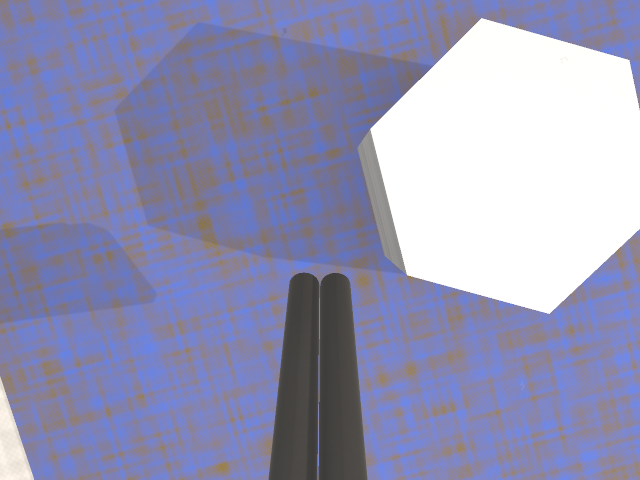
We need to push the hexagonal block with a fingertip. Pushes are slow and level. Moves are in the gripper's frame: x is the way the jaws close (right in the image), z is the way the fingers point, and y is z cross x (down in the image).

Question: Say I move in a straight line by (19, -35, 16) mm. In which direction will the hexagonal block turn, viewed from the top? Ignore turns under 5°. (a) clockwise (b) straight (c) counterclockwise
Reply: a

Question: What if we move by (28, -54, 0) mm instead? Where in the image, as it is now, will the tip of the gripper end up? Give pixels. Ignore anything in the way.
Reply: (478, 70)

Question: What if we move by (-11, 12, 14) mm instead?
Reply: (280, 316)
